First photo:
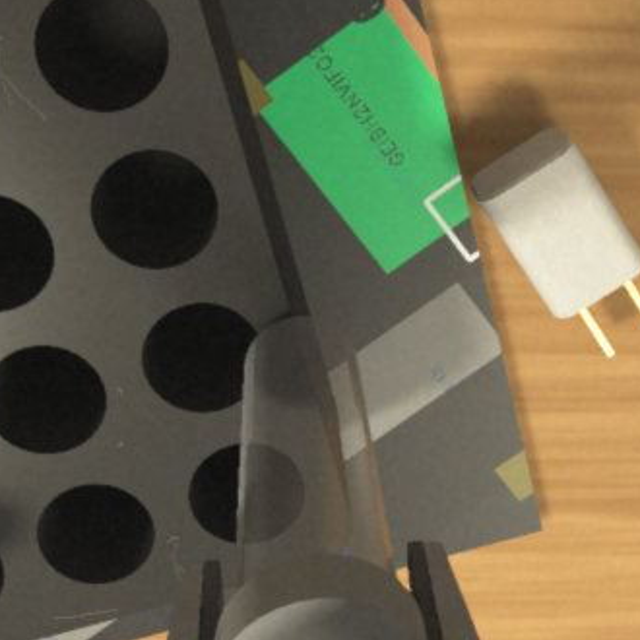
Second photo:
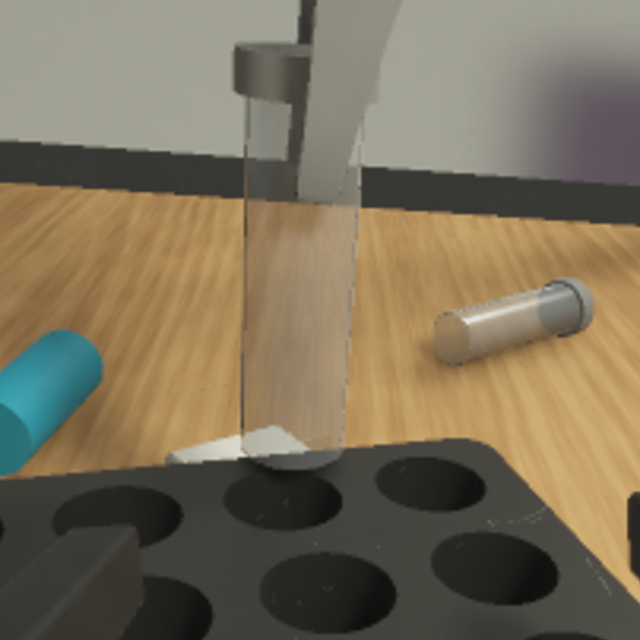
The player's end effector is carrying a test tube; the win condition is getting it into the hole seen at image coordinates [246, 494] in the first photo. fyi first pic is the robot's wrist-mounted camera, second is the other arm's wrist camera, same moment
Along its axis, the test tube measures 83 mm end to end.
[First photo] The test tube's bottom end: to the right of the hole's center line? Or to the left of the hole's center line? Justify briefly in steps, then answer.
Leading end at x=301, y=365, hole at x=246, y=494
Gap along the axis ≈ 1.3 mm
Pushed straight in, it lands at x=301, y=362
Its miss has a component of 55.7 px to the right
Scale that way ≈ 4.96 px/mm
Offset = 55.7 / 4.96 = 11.2 mm
So: Right

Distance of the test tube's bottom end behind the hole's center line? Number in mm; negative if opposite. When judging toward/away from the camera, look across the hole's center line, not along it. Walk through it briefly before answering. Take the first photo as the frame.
The first photo: leading end at x=301, y=365, hole at x=246, y=494
The second photo: leading end at x=291, y=449, hole at x=430, y=483
Let g be the gap along the axis, d the offset away from the first photo's camera, and s the offset to the right in the first photo
s ≈ 11.2 mm
In the first photo it looks -24.0 mm out along the axis: 0.56 g + 0.83 d - 0.04 s = -24.0
In the second photo it looks 4.0 mm out along the axis: 0.88 g + 0.09 d + 0.48 s = 4.0
Solving: g = 1.4 mm, d = -29.3 mm
So: -29.3
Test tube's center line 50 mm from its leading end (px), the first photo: x=312, y=523
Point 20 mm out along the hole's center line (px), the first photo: x=244, y=557
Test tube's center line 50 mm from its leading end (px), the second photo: x=300, y=225
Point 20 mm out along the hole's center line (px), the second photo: x=439, y=398
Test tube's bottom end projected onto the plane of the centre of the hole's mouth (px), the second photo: x=291, y=454

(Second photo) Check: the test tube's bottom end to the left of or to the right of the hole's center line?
Left

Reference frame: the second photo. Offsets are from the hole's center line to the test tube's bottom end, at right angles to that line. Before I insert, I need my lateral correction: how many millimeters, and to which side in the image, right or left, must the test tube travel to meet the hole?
30.4 mm, right
